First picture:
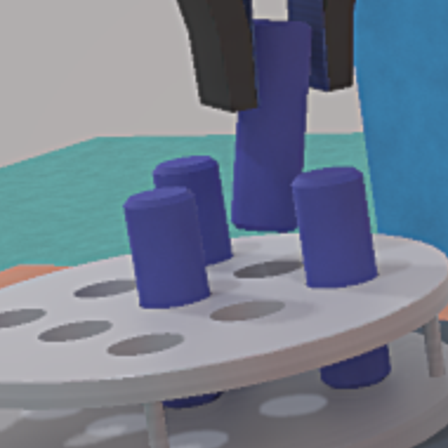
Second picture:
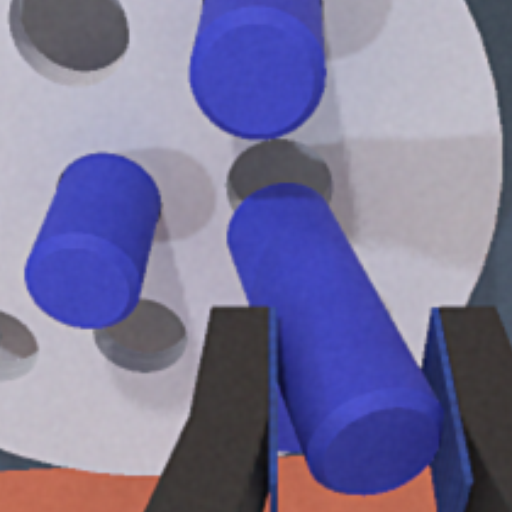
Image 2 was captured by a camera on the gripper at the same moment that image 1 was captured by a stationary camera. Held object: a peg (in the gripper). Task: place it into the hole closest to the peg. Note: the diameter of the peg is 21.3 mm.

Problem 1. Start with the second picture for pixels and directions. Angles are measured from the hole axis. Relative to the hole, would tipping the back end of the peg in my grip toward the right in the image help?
No
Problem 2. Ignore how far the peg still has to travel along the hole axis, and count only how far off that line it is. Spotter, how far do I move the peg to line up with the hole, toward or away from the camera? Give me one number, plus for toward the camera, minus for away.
+1.6 mm
